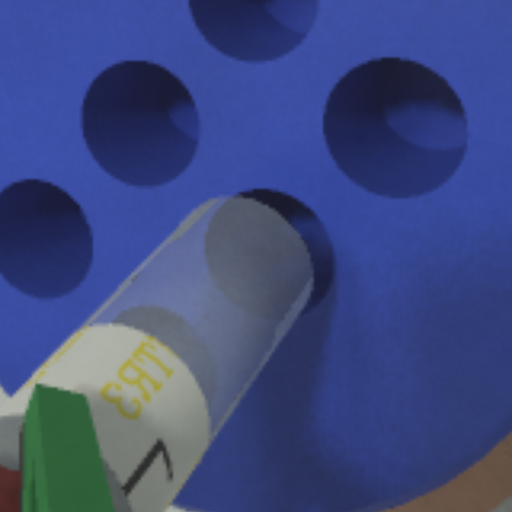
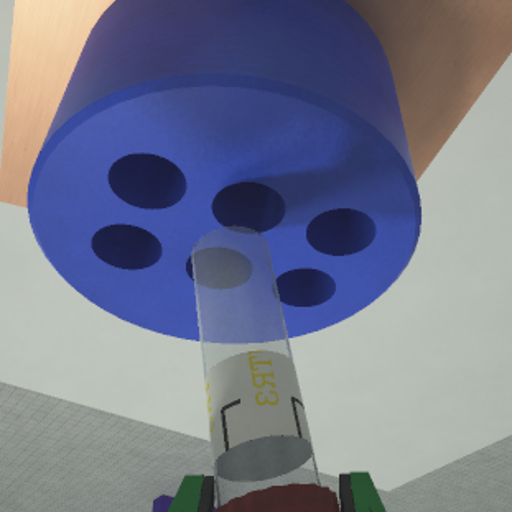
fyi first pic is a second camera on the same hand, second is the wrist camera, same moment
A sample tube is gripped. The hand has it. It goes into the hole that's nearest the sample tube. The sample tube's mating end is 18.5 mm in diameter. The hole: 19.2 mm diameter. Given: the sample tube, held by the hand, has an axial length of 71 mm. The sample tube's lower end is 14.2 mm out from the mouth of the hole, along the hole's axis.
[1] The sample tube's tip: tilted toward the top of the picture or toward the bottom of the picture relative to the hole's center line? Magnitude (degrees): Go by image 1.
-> 10° up
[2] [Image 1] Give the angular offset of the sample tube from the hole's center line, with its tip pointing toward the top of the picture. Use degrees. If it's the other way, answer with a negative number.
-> +10
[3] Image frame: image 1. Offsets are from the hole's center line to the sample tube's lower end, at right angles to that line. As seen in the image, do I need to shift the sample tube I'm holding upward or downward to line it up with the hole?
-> downward
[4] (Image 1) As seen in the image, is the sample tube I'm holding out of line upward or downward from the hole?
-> upward
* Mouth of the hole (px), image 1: [268, 254]
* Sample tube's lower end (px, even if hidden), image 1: [247, 258]
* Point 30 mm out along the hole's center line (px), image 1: [192, 325]
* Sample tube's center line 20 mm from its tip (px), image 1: [185, 333]
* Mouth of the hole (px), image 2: [248, 209]
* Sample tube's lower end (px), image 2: [229, 249]
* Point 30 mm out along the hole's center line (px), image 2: [244, 303]
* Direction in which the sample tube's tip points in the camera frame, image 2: [-0.20, -0.69, 0.69]
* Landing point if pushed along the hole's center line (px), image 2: [232, 208]
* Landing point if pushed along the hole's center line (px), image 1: [278, 230]
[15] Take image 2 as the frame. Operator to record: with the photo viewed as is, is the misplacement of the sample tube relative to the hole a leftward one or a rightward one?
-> Leftward
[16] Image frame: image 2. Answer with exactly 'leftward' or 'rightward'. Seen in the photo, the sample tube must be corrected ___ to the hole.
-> rightward
